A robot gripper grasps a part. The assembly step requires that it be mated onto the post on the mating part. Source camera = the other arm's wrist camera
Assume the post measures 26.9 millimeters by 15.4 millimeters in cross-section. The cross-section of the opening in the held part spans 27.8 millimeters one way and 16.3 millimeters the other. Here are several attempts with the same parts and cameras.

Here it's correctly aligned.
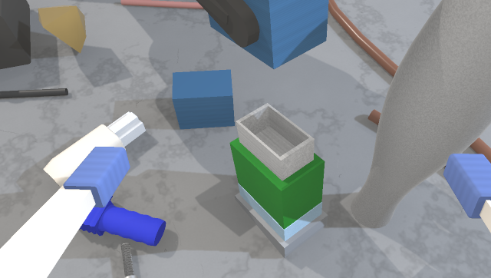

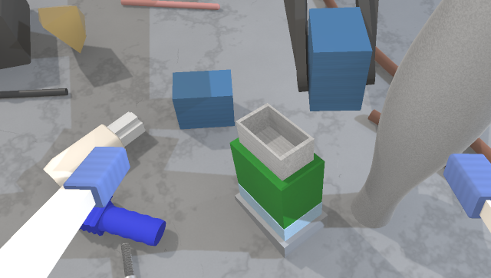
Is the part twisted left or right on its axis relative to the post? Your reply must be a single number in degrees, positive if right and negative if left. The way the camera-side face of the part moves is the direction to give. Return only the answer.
-40

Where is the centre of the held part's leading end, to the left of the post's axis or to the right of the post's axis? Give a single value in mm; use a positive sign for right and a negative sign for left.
21.8

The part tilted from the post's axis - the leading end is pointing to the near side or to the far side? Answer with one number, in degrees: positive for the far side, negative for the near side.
-2

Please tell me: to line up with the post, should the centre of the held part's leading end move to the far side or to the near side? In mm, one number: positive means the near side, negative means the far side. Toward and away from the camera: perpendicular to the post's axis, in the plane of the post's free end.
22.3
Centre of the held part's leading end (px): [331, 86]
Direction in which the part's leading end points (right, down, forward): [0.05, 0.64, 0.77]

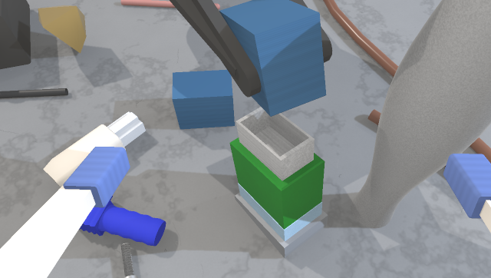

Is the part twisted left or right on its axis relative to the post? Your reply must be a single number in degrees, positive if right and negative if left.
-14

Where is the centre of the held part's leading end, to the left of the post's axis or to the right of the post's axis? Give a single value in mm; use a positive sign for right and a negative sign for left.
2.5

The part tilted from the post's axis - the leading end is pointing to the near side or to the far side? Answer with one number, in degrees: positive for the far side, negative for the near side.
-11

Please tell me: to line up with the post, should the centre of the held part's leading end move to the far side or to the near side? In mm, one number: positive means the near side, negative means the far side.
-0.4
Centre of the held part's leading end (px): [278, 88]
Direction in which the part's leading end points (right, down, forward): [0.18, 0.74, 0.64]

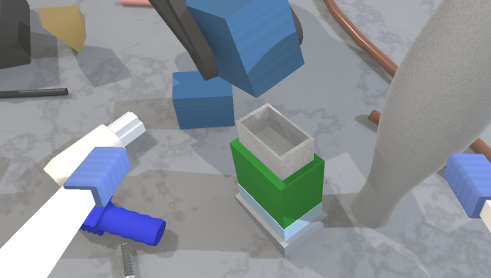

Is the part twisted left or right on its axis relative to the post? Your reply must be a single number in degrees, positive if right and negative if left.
-1

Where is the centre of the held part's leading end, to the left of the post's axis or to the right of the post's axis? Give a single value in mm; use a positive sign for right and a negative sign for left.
-4.8

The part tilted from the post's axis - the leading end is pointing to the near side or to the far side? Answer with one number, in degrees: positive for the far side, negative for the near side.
-5

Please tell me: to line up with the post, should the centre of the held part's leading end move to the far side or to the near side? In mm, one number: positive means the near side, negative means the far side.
3.1
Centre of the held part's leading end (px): [253, 68]
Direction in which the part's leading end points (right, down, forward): [0.31, 0.64, 0.70]

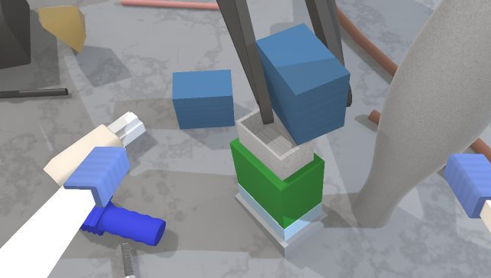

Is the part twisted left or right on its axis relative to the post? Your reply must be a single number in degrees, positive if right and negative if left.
-14

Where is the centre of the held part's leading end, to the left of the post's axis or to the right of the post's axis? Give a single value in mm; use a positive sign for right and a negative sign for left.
10.4

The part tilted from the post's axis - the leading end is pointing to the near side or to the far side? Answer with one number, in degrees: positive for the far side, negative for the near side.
5

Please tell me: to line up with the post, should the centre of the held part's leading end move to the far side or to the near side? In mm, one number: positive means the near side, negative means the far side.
8.4
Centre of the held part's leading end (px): [301, 109]
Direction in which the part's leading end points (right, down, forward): [0.10, 0.54, 0.83]

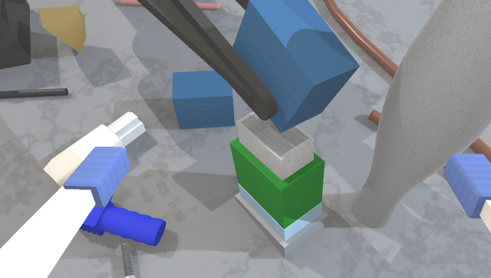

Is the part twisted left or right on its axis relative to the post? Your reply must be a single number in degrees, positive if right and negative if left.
0

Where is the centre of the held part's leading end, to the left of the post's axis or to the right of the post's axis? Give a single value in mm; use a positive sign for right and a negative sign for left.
1.6

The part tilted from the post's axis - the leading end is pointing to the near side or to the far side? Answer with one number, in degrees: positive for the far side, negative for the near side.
15

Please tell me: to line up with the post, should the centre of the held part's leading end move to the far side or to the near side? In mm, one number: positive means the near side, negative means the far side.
1.3
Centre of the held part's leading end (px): [275, 87]
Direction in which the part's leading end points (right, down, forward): [-0.32, 0.40, 0.86]

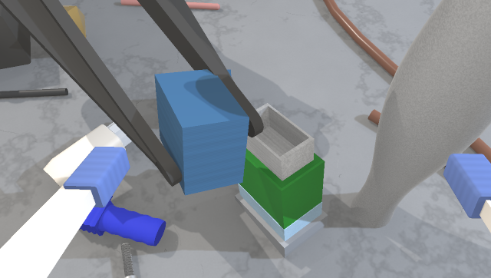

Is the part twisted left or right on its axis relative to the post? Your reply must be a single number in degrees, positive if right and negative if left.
-13

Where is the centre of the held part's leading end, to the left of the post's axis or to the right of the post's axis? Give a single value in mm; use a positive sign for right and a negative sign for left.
-27.4

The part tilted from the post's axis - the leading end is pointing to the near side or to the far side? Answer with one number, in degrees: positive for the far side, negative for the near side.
-8

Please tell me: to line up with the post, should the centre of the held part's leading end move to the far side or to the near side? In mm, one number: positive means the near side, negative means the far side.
-13.0
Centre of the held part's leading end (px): [199, 159]
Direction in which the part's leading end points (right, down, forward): [-0.11, 0.74, 0.67]

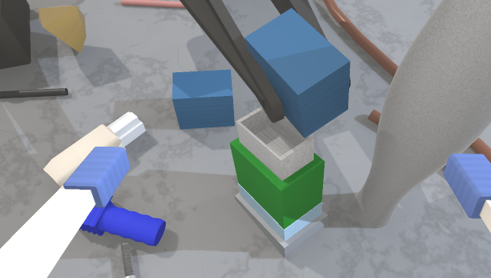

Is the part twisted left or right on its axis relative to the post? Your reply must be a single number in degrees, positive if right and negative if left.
-7

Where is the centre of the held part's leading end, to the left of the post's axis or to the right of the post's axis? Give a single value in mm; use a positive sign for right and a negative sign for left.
10.5

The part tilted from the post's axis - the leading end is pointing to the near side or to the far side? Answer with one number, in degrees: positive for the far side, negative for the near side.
13

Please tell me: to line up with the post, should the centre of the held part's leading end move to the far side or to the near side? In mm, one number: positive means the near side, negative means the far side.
8.7
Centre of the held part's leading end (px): [301, 97]
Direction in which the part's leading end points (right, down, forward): [0.18, 0.41, 0.89]
